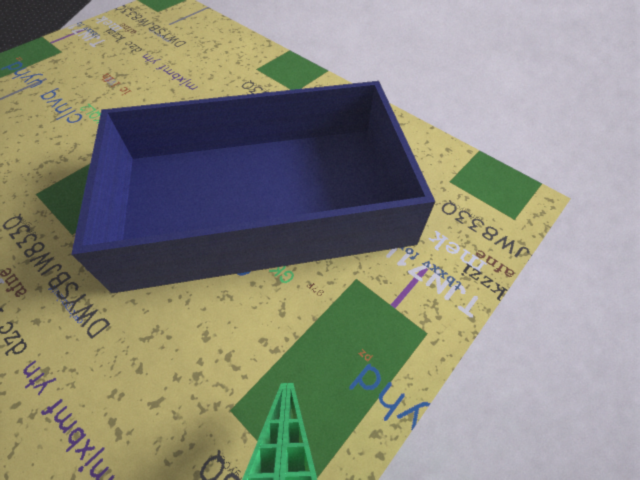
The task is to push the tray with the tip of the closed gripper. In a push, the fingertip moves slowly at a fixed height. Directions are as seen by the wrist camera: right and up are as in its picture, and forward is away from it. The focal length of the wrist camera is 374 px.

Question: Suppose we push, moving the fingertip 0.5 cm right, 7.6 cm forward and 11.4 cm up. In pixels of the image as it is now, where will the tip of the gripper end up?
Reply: [306, 157]

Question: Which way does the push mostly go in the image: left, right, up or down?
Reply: up

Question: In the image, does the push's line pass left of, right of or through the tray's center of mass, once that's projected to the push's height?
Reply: Right of it

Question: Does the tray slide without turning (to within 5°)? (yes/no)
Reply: no
